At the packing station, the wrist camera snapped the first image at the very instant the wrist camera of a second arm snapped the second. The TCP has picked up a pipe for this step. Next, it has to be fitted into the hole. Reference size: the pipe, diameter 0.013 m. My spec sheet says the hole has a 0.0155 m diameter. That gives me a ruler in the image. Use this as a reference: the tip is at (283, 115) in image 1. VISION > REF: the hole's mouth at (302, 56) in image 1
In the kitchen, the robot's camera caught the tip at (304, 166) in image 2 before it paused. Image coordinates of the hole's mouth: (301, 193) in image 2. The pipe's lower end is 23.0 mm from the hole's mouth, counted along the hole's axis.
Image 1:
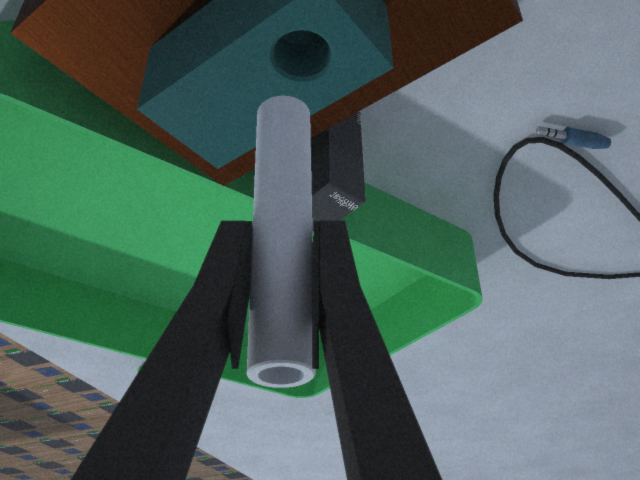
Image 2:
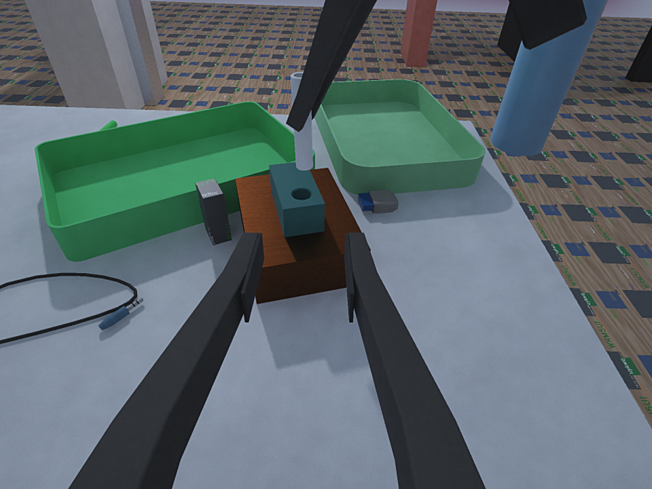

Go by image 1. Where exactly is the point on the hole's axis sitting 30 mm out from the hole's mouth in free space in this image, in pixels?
(300, 138)
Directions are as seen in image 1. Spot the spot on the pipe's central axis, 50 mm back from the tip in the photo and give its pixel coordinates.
(281, 293)
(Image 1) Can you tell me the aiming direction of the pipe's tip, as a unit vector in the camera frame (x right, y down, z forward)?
[-0.02, -0.83, 0.56]
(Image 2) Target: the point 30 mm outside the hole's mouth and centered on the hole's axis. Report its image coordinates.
(301, 160)
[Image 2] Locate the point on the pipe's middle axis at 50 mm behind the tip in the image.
(301, 101)
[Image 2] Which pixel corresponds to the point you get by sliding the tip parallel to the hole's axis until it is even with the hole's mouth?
(304, 191)
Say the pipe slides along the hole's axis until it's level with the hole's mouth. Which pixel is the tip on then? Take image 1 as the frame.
(285, 53)
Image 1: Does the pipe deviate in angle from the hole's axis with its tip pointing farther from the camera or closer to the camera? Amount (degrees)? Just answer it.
closer, 1 degree
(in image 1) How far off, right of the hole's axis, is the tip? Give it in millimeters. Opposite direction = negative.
-4.3
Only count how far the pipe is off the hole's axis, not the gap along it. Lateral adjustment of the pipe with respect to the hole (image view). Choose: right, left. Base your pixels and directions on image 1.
Right
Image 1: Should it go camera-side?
No.
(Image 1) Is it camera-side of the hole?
Yes.
